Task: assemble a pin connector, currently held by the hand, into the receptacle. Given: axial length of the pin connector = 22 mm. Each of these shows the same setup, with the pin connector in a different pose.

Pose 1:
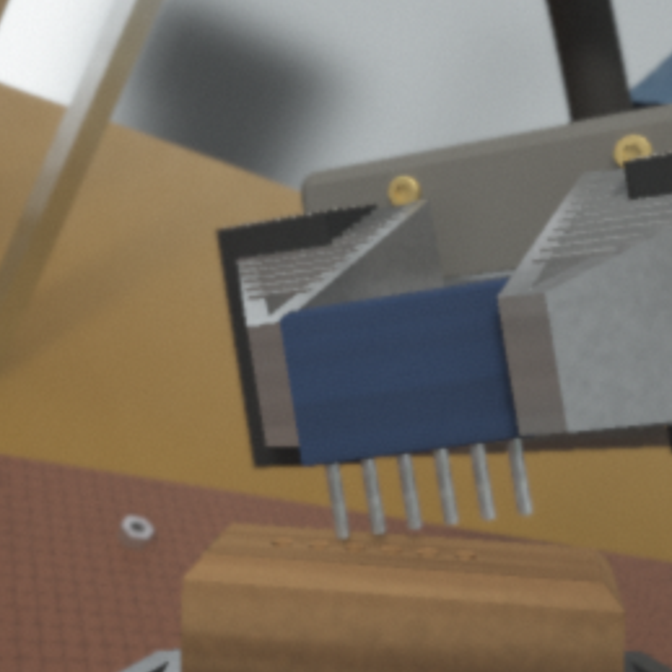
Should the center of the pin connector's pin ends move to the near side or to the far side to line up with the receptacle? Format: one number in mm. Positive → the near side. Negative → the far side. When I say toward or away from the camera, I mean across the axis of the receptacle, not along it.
0
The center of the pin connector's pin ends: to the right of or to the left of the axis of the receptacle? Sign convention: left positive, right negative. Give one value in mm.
-6
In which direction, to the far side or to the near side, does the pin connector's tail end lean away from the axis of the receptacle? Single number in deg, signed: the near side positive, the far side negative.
-1
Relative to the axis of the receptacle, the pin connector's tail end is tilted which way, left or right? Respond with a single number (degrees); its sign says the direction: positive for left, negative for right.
11
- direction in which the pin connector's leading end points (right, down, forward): [0.16, 0.99, -0.01]
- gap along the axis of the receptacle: 3 mm

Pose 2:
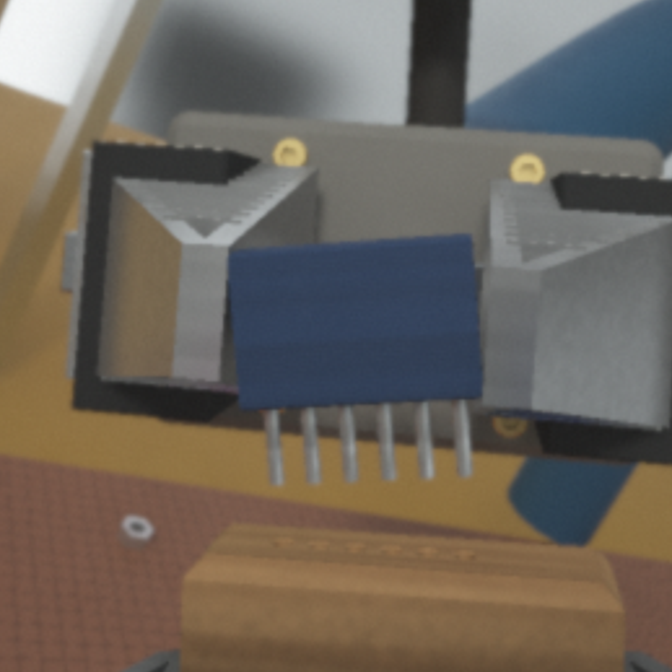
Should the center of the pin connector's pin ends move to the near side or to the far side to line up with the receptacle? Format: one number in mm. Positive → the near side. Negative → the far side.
-3
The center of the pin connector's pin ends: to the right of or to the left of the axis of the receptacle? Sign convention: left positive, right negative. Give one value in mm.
0
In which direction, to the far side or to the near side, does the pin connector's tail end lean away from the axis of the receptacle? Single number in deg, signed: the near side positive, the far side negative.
3
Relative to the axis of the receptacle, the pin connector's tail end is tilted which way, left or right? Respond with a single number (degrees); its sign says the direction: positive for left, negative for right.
6
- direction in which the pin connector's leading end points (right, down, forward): [0.08, 1.00, 0.05]
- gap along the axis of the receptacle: 8 mm

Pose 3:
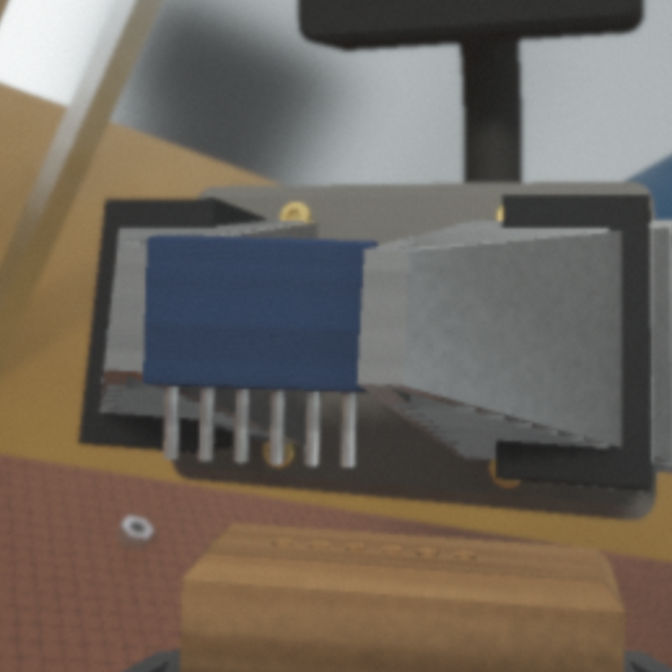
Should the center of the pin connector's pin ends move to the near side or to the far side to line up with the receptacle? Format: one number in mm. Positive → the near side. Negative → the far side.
3
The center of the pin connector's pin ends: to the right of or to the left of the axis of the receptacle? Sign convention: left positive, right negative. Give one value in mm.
11
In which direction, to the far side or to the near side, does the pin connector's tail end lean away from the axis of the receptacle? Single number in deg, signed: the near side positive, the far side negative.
0
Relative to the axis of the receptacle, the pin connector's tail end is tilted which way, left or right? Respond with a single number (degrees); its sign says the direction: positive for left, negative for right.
0
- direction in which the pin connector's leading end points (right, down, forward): [-0.03, 1.00, 0.00]
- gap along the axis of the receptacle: 7 mm

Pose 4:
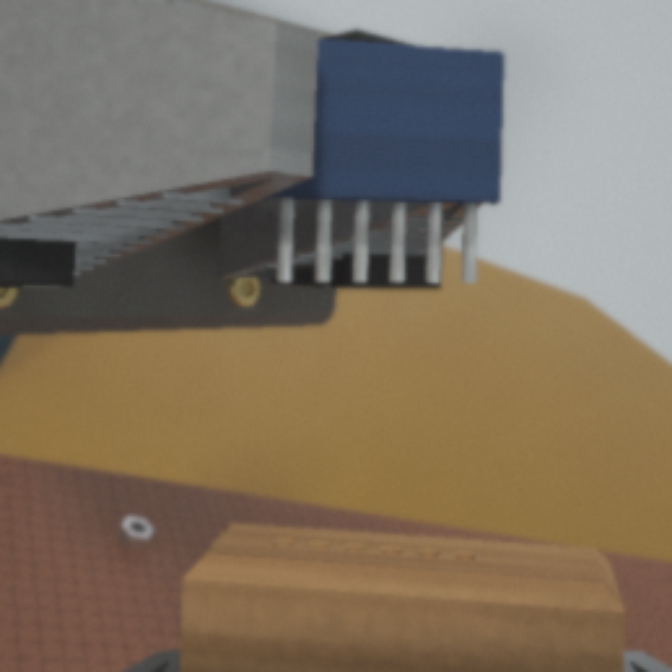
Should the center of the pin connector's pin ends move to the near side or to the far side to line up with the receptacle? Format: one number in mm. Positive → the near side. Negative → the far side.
-2
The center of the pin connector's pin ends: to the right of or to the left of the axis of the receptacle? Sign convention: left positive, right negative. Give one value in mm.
0
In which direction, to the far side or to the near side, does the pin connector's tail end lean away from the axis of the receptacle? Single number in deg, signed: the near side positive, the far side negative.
0
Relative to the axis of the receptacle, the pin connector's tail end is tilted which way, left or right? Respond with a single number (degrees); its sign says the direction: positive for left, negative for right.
0
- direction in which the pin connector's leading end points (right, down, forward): [-0.03, 1.00, 0.00]
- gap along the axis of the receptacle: 26 mm

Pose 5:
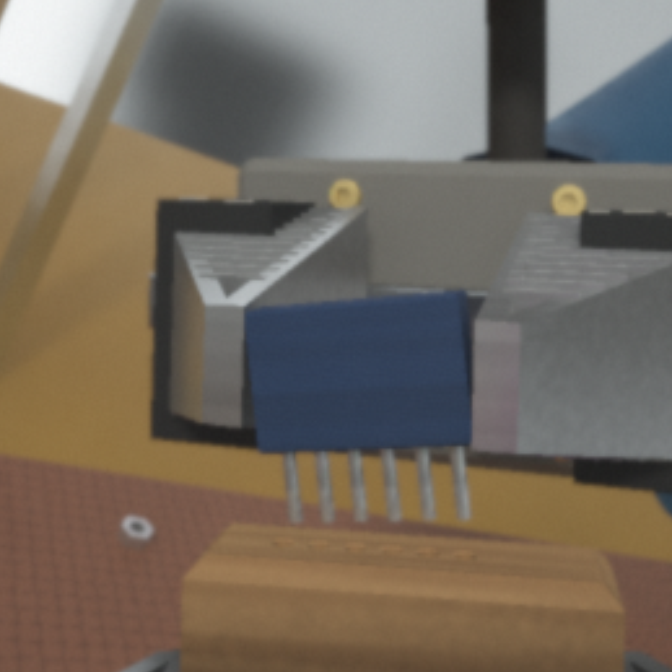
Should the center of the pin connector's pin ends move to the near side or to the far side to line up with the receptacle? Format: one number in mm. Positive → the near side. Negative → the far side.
4
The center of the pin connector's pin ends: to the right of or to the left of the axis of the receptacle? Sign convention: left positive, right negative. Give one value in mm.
0
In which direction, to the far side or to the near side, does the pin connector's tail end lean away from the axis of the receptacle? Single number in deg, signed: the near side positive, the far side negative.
-1
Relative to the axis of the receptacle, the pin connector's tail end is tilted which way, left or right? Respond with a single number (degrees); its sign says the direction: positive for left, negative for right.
8
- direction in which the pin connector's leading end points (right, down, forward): [0.11, 0.99, -0.02]
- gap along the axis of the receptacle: 1 mm

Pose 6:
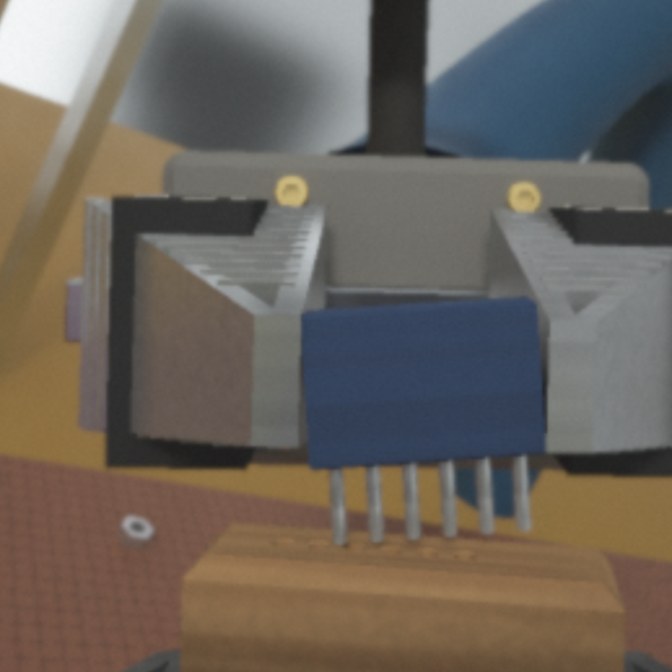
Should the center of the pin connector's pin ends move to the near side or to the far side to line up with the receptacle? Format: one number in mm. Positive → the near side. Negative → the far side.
0
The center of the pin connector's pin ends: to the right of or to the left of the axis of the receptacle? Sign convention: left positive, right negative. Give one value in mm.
-6
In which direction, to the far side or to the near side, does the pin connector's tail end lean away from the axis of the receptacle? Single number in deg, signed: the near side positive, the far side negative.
0
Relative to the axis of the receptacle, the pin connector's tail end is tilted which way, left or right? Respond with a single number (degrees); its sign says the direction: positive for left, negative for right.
5
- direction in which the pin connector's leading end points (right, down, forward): [0.06, 1.00, -0.01]
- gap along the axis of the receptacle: 2 mm

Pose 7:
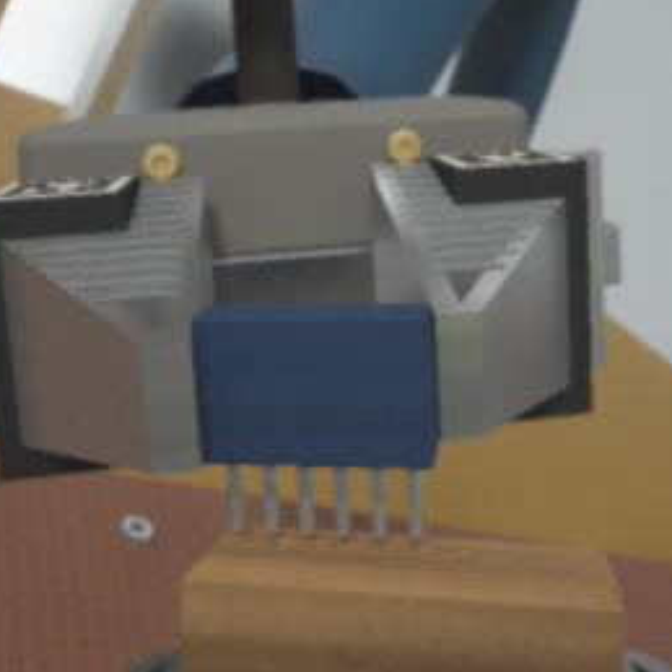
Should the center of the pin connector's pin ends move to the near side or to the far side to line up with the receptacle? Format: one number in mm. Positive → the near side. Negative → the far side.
1
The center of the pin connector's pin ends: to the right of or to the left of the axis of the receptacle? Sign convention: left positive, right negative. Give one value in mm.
5
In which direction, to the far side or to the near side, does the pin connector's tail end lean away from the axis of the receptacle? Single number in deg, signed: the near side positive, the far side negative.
8
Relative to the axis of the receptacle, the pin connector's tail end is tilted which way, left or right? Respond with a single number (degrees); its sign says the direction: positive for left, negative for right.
5
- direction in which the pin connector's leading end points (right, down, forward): [0.05, 0.99, 0.14]
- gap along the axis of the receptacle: 1 mm

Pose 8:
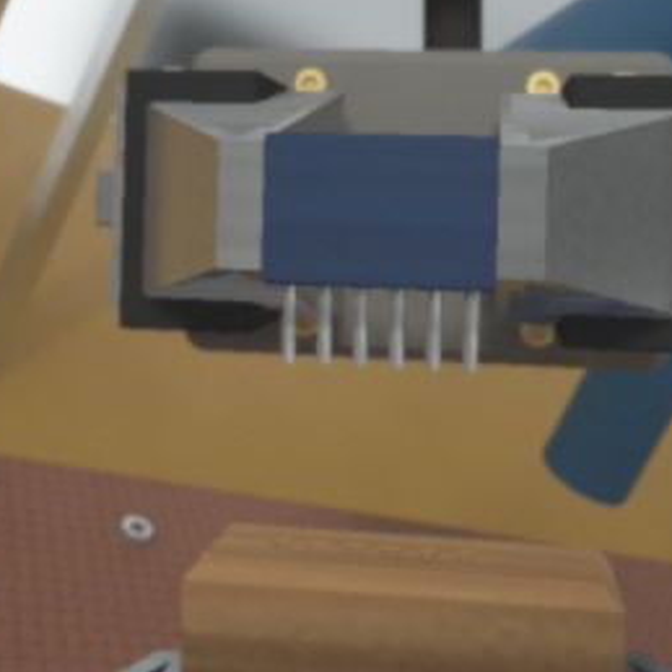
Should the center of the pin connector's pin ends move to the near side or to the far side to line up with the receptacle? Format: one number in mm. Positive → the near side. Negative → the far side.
0
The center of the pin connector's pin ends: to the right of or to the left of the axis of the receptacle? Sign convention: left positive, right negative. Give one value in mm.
0
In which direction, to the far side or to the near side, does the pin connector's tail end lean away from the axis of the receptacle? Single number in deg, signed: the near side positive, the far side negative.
0
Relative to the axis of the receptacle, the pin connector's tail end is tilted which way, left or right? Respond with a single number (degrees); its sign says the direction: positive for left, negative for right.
0
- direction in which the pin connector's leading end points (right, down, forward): [-0.03, 1.00, 0.00]
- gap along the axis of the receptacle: 18 mm
